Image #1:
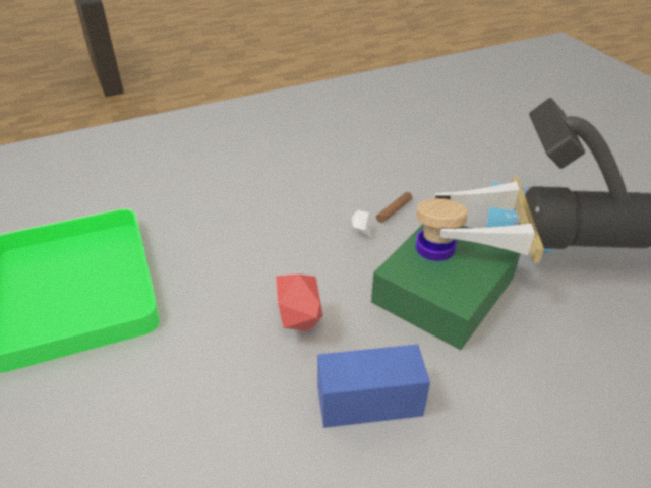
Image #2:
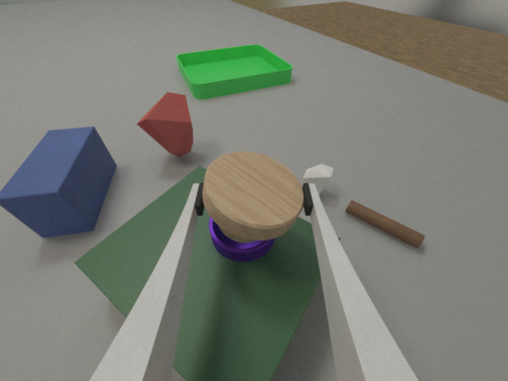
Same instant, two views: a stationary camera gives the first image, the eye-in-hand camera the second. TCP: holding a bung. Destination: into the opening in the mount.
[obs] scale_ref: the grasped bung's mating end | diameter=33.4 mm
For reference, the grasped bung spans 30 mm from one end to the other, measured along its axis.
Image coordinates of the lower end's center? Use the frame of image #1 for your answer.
(439, 236)
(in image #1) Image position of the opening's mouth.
(436, 239)
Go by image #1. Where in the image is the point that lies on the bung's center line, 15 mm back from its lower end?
(440, 222)
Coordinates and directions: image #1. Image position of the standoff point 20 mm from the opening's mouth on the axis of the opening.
(439, 223)
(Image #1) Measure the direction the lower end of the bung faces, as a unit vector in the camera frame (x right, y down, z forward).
[-0.02, 0.89, 0.45]
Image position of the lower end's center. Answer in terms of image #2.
(242, 220)
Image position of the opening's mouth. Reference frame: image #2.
(242, 221)
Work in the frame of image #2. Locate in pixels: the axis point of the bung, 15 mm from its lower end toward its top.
(249, 203)
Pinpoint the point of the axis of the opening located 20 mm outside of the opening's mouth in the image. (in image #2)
(241, 197)
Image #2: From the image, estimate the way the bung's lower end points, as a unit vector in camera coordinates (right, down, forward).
[-0.26, 0.66, 0.71]
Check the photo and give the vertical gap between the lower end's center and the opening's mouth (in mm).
3.7
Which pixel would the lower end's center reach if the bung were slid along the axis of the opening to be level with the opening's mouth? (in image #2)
(243, 223)
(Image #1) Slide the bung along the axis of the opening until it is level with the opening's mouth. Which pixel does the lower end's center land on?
(438, 239)
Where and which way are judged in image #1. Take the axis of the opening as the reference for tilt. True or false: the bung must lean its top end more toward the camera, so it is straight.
True
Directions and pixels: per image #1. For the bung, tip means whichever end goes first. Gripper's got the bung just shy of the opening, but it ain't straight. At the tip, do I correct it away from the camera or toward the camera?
Away
